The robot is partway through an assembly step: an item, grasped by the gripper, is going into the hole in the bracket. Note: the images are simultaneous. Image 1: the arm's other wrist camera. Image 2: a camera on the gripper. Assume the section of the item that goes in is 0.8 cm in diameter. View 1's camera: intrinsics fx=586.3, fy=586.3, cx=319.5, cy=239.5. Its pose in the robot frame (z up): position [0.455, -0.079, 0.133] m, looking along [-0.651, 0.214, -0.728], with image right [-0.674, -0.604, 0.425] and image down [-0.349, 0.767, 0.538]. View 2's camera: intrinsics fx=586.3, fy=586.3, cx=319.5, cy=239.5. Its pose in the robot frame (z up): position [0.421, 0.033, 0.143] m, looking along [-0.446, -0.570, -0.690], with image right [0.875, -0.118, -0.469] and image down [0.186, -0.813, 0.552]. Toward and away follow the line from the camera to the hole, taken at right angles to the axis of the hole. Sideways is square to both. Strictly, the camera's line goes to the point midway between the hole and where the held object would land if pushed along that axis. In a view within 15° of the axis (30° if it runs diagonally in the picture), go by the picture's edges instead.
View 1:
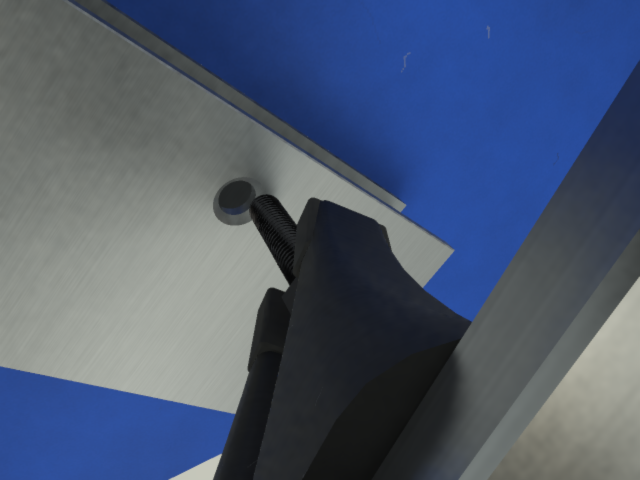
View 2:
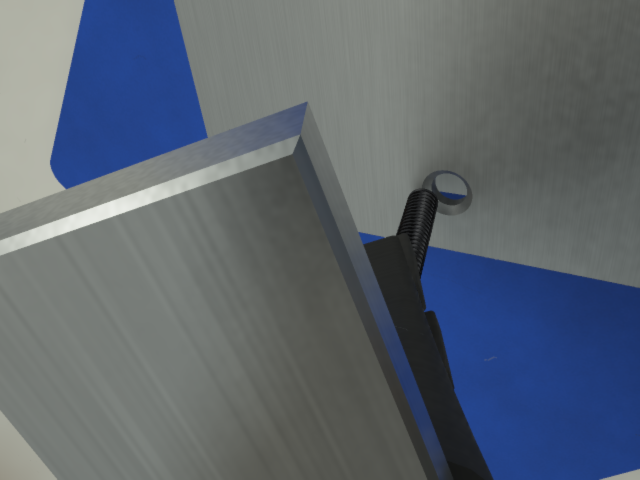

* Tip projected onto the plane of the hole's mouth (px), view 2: [426, 196]
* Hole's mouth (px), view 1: [239, 201]
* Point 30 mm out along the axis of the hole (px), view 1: [289, 277]
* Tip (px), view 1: [264, 209]
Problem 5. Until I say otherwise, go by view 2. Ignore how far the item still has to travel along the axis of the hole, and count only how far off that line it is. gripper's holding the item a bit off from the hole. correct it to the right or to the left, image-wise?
to the right
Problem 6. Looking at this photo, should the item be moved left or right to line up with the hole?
It should be moved right.
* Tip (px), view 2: [423, 200]
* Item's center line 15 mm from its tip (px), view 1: [281, 235]
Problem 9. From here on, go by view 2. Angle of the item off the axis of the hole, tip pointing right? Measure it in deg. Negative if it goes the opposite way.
-11
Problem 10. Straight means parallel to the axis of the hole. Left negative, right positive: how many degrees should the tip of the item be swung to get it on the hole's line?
11°
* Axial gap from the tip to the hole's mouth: 2.1 mm
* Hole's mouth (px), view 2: [446, 193]
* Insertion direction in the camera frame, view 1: [-0.42, -0.54, 0.73]
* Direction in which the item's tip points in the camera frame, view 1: [-0.32, -0.42, 0.85]
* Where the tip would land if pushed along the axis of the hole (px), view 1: [261, 204]
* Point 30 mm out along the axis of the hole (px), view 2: [401, 262]
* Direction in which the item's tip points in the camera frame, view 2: [0.29, -0.62, 0.73]
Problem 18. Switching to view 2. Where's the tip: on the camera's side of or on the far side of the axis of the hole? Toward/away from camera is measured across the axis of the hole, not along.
Far side
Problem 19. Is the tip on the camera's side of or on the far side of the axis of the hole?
Far side
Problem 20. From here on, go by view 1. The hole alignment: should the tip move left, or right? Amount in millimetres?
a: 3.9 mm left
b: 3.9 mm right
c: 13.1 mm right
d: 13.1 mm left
a
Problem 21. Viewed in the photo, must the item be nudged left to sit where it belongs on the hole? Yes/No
Yes
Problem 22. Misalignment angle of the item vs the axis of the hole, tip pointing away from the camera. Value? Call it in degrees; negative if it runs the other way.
11
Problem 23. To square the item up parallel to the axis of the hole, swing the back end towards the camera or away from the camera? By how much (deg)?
11 deg away
